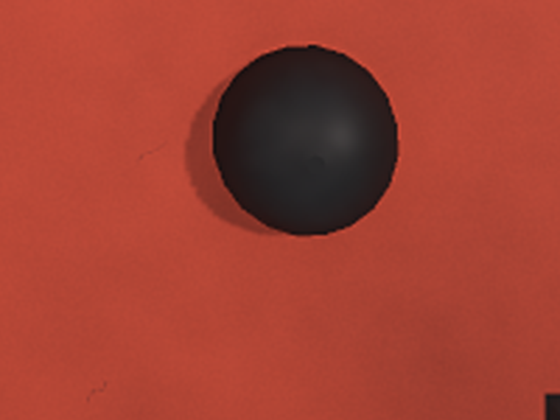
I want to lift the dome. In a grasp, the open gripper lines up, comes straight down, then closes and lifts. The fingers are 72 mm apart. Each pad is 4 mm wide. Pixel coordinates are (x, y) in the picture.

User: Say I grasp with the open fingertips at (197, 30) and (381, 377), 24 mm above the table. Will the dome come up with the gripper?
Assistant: No
